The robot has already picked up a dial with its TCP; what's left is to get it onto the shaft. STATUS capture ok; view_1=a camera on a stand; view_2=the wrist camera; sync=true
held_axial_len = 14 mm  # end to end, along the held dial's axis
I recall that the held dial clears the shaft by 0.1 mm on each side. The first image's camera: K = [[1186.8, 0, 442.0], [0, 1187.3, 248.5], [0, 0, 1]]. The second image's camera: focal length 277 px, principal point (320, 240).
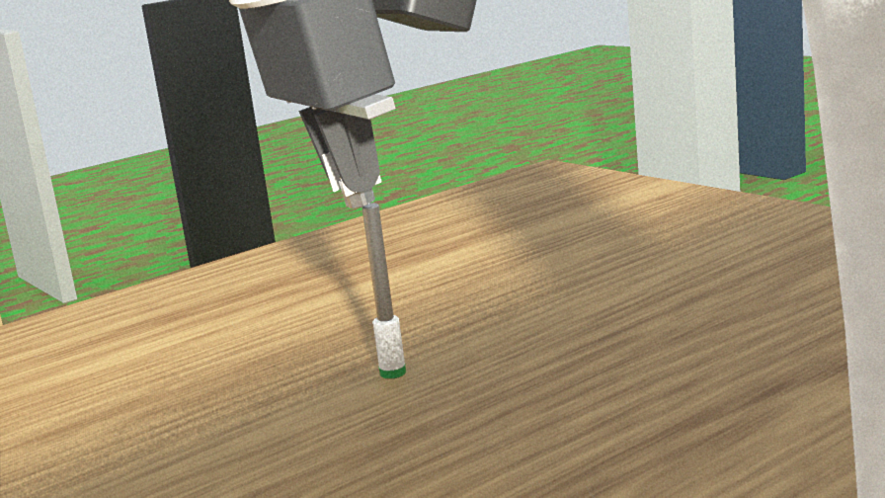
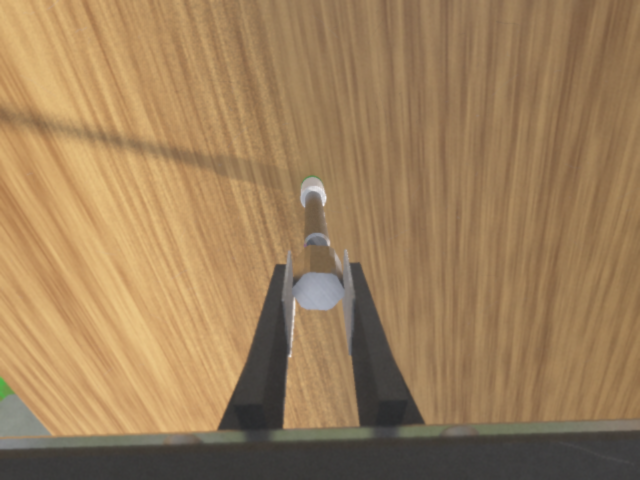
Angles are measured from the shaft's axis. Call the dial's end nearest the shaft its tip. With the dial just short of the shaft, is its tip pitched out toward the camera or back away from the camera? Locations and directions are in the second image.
Out toward the camera
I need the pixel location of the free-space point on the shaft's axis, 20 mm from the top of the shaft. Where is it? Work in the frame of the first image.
(364, 166)
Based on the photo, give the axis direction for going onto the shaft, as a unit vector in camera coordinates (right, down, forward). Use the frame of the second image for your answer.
[-0.04, -0.39, 0.92]
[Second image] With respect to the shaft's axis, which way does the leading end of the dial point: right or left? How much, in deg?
right, 1.8 deg
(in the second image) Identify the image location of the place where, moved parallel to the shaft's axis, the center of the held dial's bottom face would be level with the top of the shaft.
(317, 259)
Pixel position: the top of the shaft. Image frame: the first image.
(370, 204)
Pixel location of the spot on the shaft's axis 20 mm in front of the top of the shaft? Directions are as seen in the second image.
(319, 277)
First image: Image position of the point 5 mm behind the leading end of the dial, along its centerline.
(358, 193)
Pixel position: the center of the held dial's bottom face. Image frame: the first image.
(360, 202)
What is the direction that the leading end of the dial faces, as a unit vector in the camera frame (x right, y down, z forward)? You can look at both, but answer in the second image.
[-0.02, -0.52, 0.85]
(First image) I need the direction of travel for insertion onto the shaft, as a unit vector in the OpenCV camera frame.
[0.11, 0.95, 0.30]
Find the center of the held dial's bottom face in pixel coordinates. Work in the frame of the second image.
(317, 262)
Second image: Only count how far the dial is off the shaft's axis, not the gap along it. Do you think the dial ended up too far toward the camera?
No
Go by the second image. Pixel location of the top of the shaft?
(317, 246)
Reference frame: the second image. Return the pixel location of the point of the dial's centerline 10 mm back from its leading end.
(318, 282)
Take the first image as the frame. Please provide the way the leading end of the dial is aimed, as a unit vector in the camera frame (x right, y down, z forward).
[0.25, 0.91, 0.34]
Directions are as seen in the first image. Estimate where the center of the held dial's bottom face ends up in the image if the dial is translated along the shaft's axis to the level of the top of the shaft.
(361, 207)
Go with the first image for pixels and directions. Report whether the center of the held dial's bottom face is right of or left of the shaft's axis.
left
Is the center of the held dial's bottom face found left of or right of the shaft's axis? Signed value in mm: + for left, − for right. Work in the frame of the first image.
5
